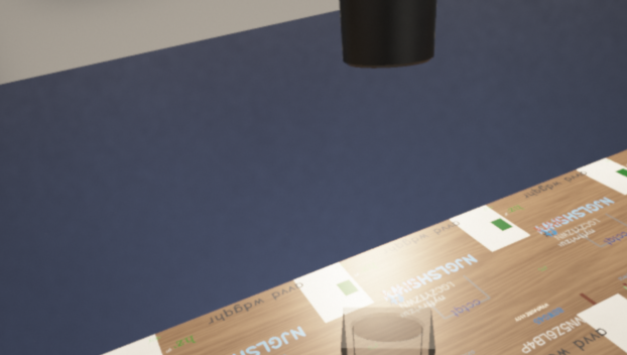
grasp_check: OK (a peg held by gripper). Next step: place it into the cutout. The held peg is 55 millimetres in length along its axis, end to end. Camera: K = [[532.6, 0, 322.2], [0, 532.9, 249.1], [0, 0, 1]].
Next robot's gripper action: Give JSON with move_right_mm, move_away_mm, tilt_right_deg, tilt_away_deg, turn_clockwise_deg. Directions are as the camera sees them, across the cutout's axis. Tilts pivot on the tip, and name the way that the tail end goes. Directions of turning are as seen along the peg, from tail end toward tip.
{"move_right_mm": -0.6, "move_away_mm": 0.0, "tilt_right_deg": 0, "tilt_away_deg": 0, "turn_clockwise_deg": 0}
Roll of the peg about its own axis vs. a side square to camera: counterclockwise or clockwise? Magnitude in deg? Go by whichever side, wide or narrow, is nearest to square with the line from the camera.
0.5° counterclockwise
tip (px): (388, 62)
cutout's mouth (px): (387, 326)
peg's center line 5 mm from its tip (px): (387, 26)
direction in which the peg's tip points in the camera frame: [0.08, 0.77, 0.63]
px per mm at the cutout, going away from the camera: 3.5
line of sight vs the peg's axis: 69.6°
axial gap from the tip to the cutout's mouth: 57 mm
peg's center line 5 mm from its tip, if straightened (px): (387, 26)
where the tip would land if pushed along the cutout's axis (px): (389, 326)
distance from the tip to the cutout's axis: 1 mm
